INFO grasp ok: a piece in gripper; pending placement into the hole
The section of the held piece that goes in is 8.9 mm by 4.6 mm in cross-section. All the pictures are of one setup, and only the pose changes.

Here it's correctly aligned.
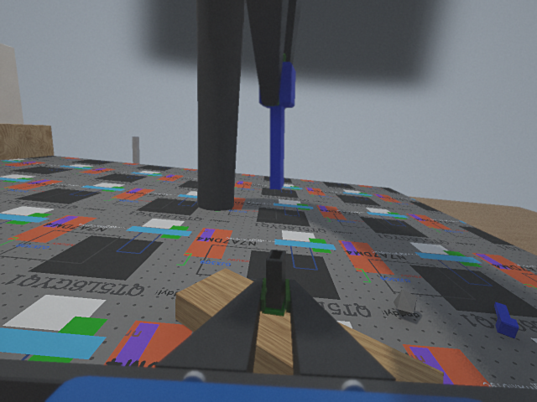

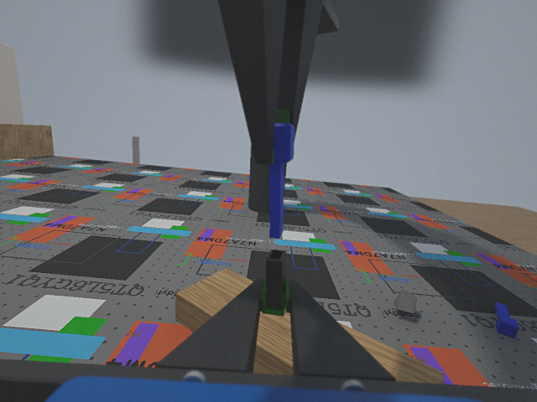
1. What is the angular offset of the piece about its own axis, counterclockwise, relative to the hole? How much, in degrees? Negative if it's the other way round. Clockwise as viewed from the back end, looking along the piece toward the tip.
0

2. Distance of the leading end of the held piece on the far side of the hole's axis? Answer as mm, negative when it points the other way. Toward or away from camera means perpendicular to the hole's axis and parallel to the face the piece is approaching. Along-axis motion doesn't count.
0

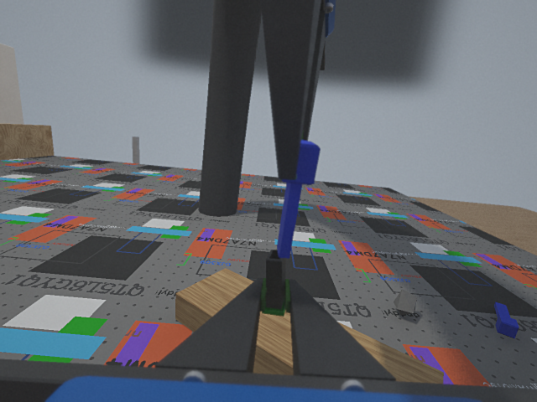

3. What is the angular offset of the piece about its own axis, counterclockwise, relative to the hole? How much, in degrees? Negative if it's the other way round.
17

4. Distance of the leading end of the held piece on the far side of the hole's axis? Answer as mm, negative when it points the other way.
-5

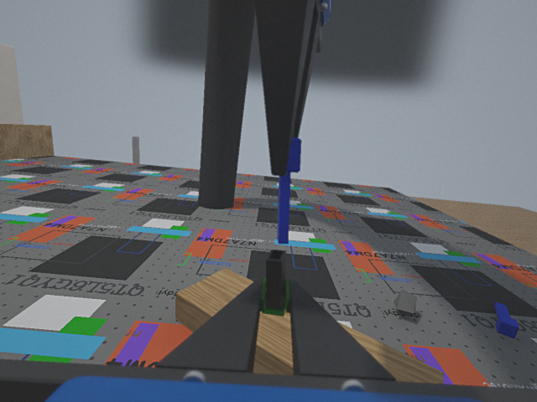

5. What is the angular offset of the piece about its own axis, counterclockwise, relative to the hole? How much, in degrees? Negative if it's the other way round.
15

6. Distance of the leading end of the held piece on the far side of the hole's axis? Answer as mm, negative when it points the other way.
6

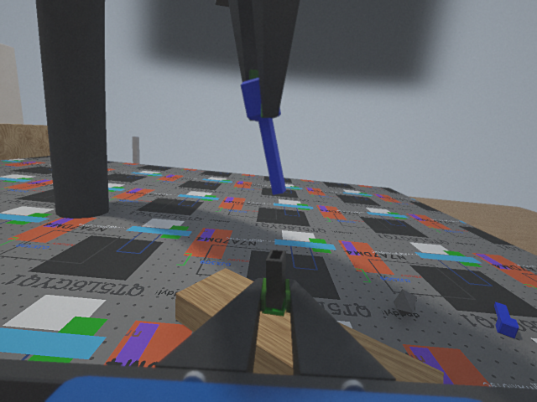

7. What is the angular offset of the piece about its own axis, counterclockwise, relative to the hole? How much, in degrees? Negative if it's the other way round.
-1

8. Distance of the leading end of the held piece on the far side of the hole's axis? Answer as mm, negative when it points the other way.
4

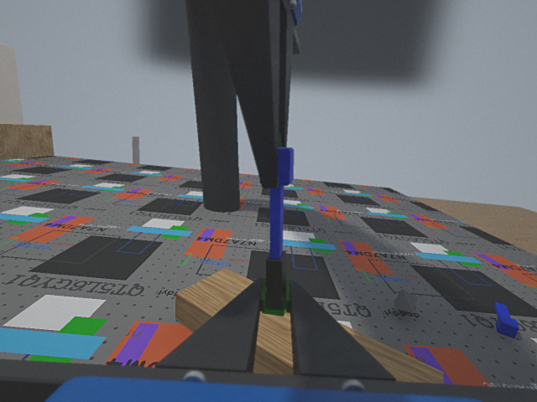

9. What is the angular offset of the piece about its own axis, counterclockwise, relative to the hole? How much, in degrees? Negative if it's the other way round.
0

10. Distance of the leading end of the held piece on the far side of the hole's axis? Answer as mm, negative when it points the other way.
0

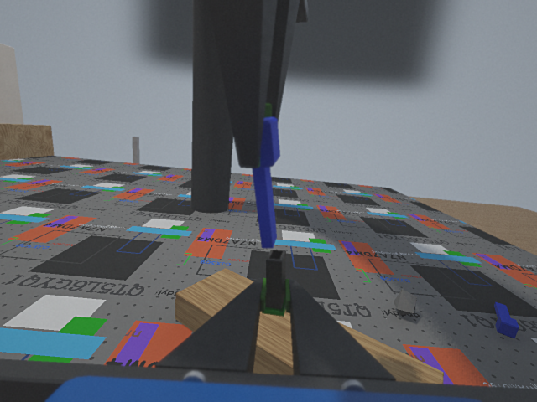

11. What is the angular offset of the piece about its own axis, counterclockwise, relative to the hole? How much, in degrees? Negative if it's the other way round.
0

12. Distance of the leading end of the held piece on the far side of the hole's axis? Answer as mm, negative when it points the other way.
-12
